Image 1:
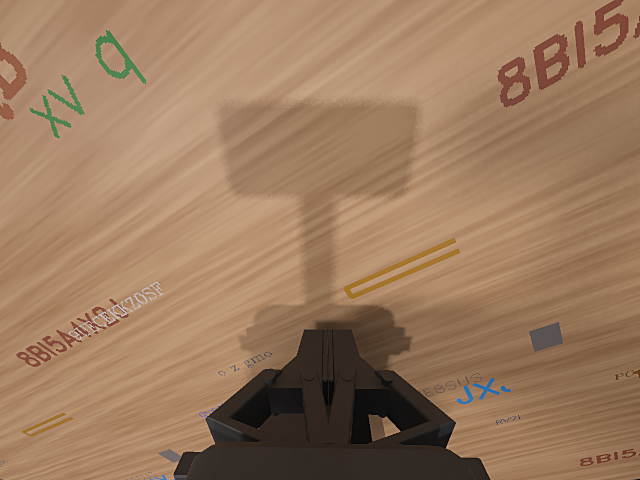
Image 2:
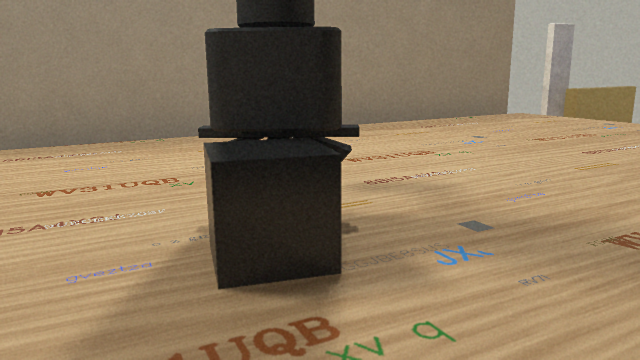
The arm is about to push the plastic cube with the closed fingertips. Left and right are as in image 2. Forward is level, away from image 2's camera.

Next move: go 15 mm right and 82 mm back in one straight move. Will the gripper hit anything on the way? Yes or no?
Yes
